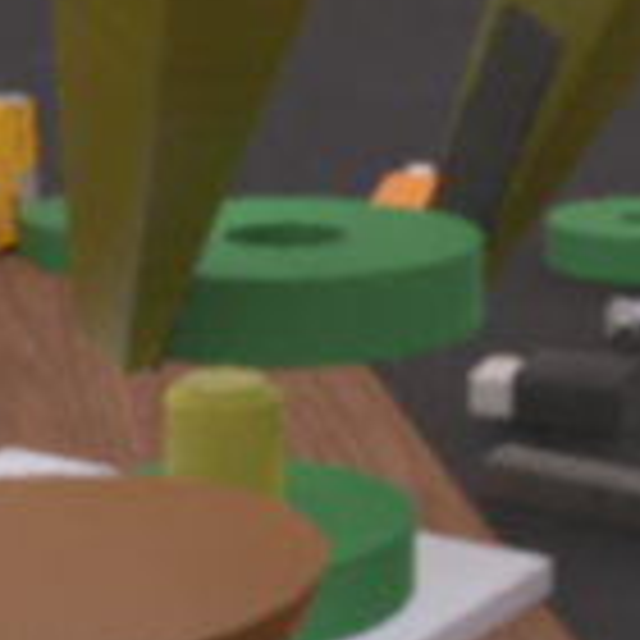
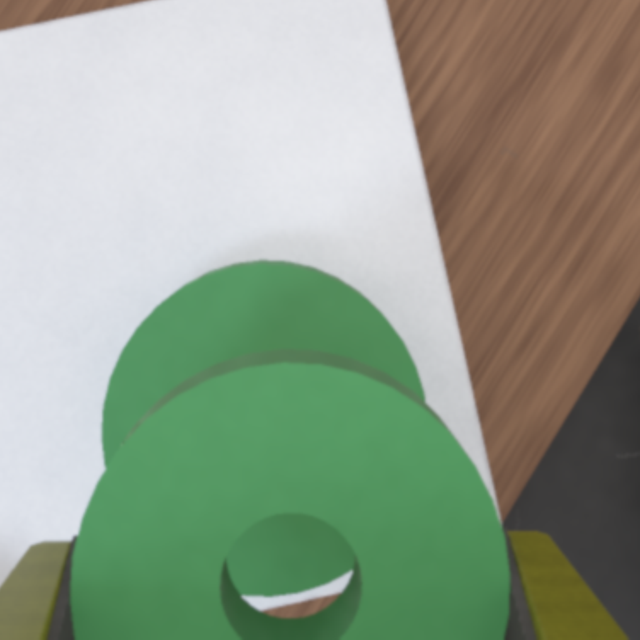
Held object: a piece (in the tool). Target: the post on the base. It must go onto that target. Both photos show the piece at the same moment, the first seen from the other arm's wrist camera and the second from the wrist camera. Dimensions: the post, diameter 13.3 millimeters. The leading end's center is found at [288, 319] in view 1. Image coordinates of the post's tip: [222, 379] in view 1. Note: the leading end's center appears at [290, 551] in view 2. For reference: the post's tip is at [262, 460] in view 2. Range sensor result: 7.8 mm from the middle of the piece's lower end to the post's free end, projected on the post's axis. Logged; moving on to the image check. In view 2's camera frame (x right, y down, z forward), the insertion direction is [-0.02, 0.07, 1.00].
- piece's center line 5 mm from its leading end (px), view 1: [286, 276]
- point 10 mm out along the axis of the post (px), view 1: [219, 295]
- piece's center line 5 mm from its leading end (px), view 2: [290, 567]
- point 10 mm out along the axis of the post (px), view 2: [260, 484]
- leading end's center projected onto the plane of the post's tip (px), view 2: [290, 527]
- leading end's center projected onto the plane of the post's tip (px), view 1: [289, 386]
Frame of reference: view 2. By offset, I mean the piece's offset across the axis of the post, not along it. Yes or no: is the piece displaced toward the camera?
No
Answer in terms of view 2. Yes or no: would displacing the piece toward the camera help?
Yes
